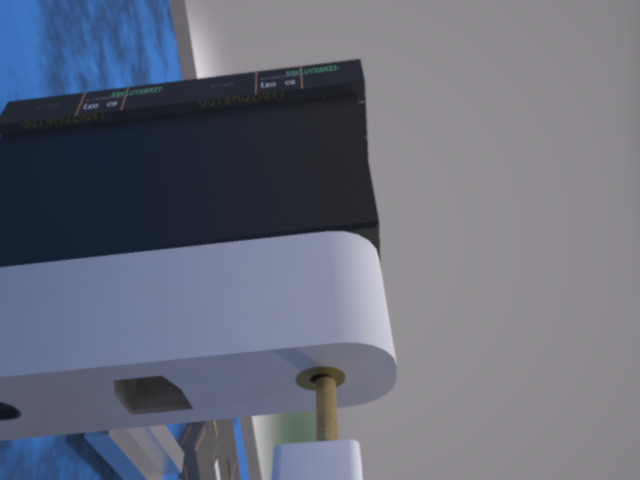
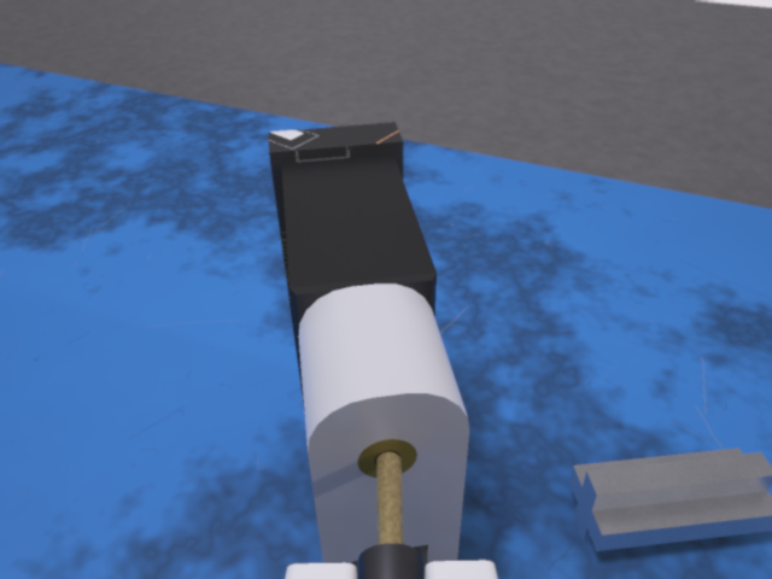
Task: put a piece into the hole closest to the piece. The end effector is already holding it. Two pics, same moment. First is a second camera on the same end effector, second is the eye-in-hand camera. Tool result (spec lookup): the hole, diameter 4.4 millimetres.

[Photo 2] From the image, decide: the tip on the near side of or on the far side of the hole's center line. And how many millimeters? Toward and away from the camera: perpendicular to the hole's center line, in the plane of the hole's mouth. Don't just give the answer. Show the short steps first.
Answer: Photo 2: tip at [388, 456], hole at [387, 459]
Photo 1: tip at [325, 380], hole at [320, 378]
Let g be the gap along the axis, d the offset away from photo 2's camera, and s the offset to the right in photo 2
s ≈ 0.3 mm
In photo 2 it looks -0.3 mm out along the axis: 0.8 g + 0.6 d = -0.3
In photo 1 it looks 1.0 mm across the axis (right is positive): -0.98 d + 0.18 s = 1.0
Solving: g = 0.3 mm, d = -1.0 mm
=> Near side, 1.0 mm
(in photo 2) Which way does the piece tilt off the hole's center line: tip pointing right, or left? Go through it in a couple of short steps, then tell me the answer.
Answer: Tip at [388, 456]
10 mm back along its center line: [389, 510]
If it were straight, that would be at [399, 509]
The difference has a component of 9.5 px left
At about 6.5 px/mm, that's 9.5 / 6.5 = 1.5 mm
Its tail end leans asin(1.5 / 10) = 9° that way, so its tip points right
=> Right
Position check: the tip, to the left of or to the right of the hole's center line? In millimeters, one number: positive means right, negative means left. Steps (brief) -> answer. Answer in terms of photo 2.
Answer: Tip at [388, 456], hole at [387, 459]
Gap along the axis ≈ 0.4 mm
Pushed straight in, it lands at [388, 455]
Its miss has a component of 1.8 px right
Scale that way ≈ 6.0 px/mm
Offset = 1.8 / 6.0 = 0.3 mm
=> +0.3
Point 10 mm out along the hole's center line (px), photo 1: [323, 427]
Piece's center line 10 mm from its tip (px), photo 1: [326, 425]
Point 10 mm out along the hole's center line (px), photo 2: [397, 510]
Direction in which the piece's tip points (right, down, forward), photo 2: [-0.01, -0.64, 0.77]
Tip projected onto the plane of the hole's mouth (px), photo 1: [325, 378]
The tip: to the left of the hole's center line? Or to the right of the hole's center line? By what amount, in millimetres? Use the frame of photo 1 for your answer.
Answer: Right, 1.0 mm
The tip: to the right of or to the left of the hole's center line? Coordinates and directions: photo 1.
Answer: Right
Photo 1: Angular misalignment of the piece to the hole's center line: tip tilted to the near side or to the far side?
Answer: Far side
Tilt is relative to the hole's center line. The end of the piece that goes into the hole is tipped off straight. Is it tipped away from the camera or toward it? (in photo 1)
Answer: away
